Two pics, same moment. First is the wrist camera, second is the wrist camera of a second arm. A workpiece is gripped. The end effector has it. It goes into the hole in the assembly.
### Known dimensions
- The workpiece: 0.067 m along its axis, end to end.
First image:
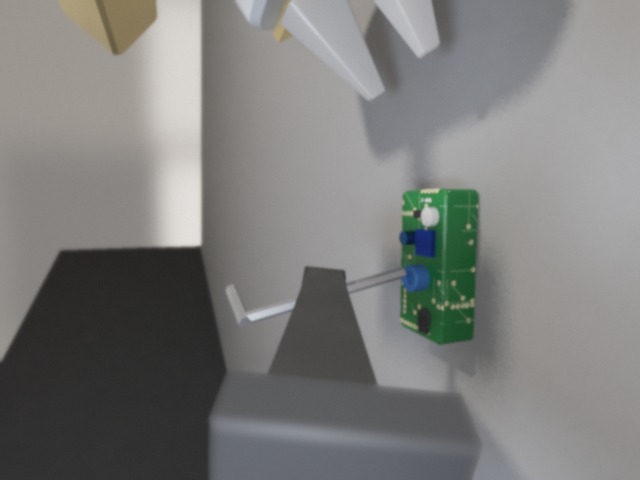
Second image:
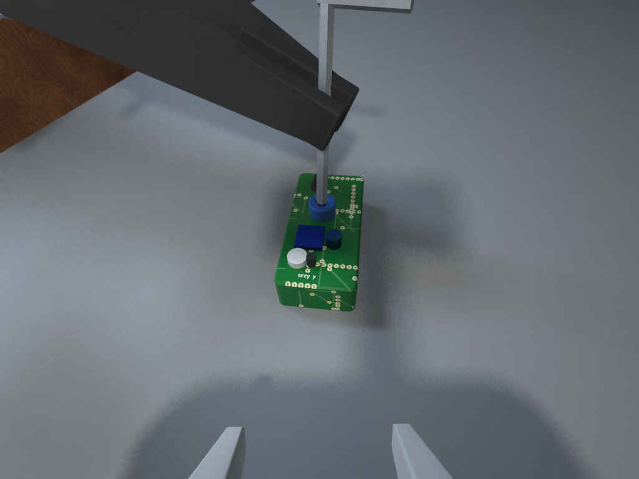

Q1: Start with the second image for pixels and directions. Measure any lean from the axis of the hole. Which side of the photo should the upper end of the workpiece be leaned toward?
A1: The left.
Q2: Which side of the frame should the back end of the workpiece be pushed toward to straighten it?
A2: Left
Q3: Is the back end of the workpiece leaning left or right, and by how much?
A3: Right, 3°
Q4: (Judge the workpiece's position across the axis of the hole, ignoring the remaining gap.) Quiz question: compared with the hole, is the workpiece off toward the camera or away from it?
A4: Toward it
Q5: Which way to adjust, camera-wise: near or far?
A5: Far.
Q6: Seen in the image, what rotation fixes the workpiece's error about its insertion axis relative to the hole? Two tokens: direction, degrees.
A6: anticlockwise 16
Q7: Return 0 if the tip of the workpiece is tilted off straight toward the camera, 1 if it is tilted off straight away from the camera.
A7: 0
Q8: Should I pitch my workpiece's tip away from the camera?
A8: Yes.
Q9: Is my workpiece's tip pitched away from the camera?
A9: No.
